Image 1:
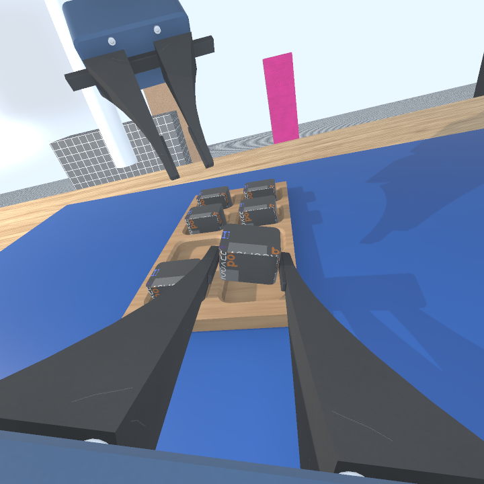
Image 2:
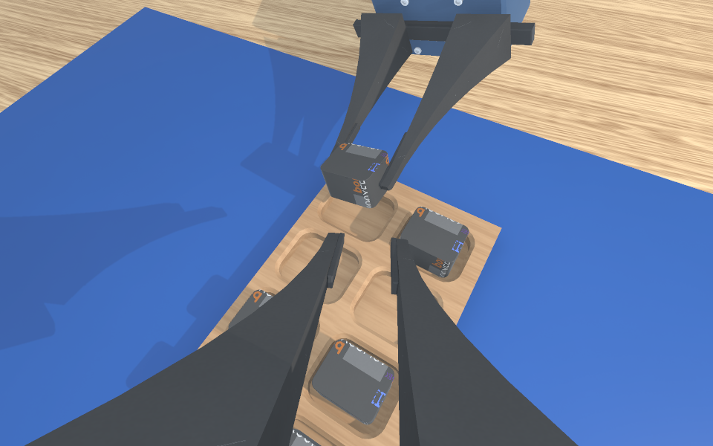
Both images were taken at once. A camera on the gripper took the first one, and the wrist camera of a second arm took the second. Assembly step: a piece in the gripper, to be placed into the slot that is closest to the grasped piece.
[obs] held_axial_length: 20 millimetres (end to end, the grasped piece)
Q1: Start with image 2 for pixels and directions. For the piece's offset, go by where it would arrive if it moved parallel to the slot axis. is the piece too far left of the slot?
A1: no
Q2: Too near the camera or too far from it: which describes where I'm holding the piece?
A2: Too far from it.
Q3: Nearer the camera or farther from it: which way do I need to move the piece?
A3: Nearer the camera.
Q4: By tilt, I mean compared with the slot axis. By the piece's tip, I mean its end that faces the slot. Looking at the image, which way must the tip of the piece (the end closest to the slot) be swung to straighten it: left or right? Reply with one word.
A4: left
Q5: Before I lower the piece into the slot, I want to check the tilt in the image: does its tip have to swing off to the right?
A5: No
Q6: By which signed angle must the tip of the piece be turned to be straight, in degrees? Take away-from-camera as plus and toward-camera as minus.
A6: +11.8°
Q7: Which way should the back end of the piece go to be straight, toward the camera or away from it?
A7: Toward the camera, by 11.8°.
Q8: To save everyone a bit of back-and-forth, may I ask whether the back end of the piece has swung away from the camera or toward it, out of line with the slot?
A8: Away
